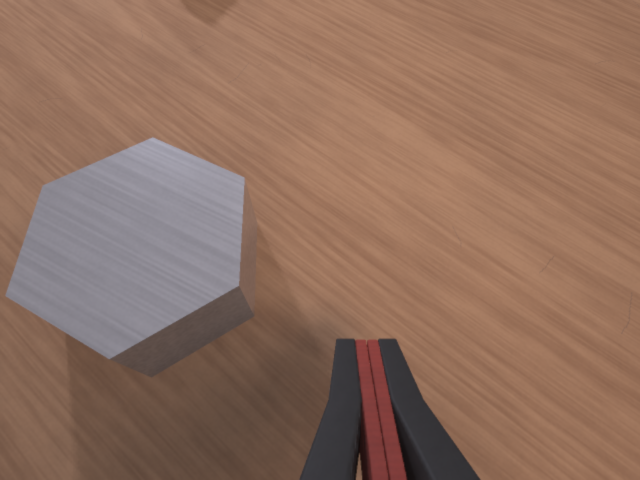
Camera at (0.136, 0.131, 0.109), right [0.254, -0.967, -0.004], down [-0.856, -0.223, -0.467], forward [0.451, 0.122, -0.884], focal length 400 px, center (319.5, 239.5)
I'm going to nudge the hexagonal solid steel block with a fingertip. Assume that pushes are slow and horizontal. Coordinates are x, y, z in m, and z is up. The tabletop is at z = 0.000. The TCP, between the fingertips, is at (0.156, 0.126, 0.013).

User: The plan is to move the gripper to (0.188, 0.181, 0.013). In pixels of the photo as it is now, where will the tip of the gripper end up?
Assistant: (197, 202)

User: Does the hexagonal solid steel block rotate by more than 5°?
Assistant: Yes.

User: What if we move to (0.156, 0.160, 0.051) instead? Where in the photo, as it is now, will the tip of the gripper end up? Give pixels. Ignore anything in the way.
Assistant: (176, 262)

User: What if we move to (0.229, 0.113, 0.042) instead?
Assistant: (486, 60)

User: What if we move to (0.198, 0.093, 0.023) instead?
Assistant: (531, 223)
